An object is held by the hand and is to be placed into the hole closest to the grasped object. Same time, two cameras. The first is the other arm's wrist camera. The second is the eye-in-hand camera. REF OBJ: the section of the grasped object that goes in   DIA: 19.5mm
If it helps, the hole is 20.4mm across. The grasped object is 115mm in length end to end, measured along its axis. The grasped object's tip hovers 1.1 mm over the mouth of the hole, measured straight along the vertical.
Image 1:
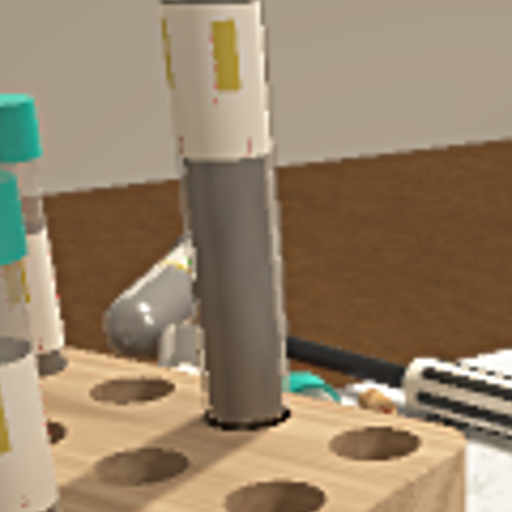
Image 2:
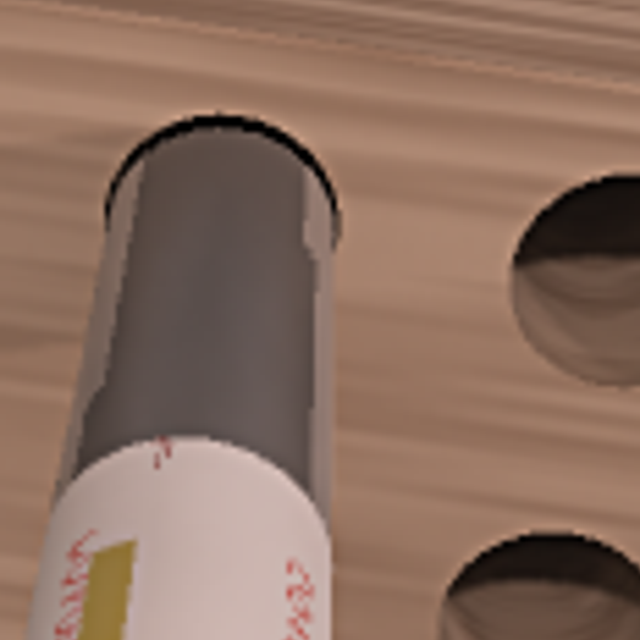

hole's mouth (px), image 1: [247, 415]
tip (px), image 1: [247, 411]
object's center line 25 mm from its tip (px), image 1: [237, 303]
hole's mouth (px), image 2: [221, 223]
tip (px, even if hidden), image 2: [221, 228]
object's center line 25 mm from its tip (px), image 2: [208, 357]
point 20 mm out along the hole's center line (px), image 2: [210, 323]
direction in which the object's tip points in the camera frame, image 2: [0.11, -0.42, 0.90]
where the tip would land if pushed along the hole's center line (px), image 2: [222, 224]
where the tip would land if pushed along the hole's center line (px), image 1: [247, 415]
